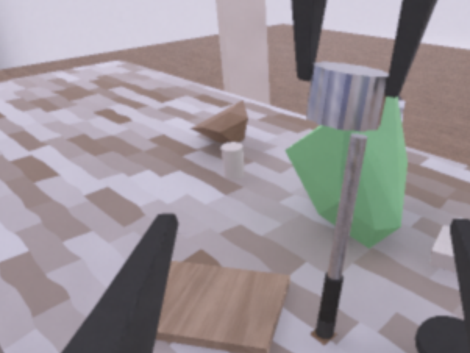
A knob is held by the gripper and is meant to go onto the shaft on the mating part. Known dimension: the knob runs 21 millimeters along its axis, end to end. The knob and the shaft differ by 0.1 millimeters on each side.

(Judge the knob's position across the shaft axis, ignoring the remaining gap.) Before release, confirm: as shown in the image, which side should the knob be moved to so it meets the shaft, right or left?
Right
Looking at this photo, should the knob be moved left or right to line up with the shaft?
It should be moved right.
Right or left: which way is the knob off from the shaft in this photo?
It's off to the left.
